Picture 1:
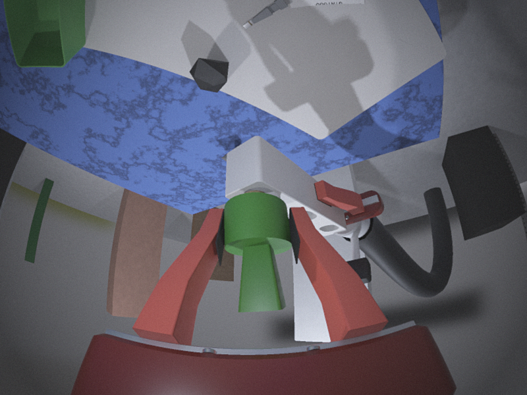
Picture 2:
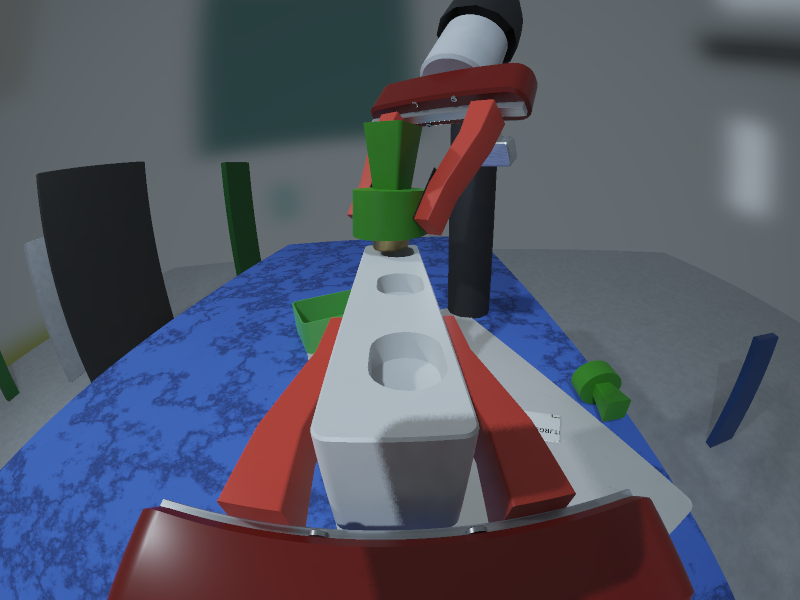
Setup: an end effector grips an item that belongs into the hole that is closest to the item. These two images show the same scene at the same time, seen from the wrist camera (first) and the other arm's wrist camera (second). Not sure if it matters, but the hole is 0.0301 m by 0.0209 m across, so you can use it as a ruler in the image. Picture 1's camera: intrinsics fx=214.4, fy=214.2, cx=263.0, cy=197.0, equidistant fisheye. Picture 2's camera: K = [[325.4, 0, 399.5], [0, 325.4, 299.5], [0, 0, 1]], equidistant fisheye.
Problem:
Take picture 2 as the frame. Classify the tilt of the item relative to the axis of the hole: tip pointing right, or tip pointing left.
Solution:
Left

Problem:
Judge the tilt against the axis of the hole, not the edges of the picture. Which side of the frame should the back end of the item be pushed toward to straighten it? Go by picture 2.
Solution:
Left

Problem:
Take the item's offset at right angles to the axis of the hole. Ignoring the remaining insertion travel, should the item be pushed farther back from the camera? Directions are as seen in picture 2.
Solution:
No.

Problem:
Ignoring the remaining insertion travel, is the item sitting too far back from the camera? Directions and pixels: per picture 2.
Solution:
Yes.

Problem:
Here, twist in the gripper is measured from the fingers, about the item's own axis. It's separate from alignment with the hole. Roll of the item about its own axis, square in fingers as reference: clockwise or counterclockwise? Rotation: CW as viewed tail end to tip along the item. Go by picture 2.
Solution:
Counterclockwise

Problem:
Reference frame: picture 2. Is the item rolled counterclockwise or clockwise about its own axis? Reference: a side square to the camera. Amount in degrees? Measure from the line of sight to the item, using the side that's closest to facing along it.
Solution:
28.5° clockwise

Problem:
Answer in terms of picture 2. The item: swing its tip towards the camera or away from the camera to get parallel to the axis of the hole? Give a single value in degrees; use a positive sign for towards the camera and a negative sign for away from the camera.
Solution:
0.5

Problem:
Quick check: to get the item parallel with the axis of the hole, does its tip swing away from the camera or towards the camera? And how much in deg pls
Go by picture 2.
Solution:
0.5° towards

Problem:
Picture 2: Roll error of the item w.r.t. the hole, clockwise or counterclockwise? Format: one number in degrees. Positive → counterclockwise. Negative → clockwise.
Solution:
-28.9

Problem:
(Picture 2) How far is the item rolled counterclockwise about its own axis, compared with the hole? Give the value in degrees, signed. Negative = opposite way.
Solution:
-28.9

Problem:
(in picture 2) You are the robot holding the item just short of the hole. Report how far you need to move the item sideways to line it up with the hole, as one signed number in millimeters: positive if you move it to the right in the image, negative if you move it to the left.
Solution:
+4 mm
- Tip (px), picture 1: (255, 198)
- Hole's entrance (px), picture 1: (262, 196)
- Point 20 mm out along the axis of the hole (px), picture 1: (264, 221)
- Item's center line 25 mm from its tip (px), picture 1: (257, 231)
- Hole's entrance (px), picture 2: (397, 251)
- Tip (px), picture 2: (391, 247)
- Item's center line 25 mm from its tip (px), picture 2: (391, 208)
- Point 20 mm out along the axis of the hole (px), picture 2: (397, 220)
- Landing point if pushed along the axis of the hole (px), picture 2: (391, 250)
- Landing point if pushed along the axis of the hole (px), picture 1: (255, 196)
